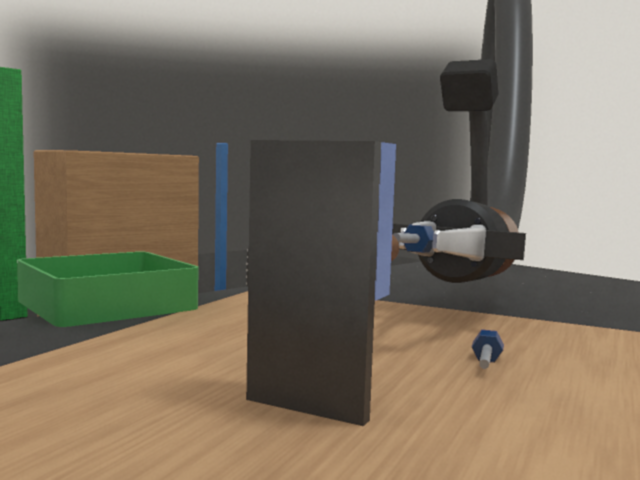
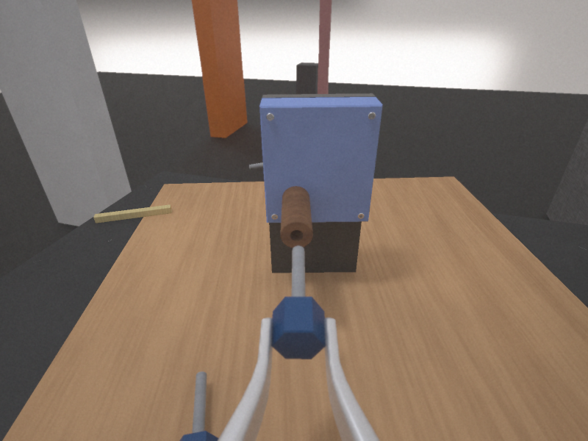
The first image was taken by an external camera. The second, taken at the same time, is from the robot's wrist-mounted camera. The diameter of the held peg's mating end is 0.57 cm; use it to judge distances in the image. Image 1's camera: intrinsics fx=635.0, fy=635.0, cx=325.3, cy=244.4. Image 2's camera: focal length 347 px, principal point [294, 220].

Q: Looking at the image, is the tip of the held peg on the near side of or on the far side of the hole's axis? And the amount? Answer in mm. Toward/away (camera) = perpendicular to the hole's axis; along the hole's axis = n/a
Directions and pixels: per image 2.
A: near side, 3.9 mm

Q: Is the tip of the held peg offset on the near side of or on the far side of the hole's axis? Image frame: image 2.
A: near side

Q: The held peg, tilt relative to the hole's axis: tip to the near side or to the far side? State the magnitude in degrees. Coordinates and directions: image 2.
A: near side, 5°

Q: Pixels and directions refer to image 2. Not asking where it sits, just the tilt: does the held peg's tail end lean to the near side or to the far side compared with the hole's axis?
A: far side

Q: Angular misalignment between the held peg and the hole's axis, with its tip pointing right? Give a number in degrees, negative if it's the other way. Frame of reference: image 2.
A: 1
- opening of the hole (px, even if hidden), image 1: [385, 247]
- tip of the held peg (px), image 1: [395, 237]
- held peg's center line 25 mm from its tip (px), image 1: [410, 238]
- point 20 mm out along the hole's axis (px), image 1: [397, 244]
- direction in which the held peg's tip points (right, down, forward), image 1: [-0.46, 0.00, -0.89]
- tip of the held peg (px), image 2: [298, 250]
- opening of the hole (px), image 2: [296, 235]
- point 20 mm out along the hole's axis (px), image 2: [297, 259]
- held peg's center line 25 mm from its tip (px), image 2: [298, 291]
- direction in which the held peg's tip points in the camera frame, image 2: [0.01, -0.61, 0.79]
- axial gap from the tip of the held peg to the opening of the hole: 18.0 mm
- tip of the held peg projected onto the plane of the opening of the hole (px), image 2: [297, 229]
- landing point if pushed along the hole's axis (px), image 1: [384, 240]
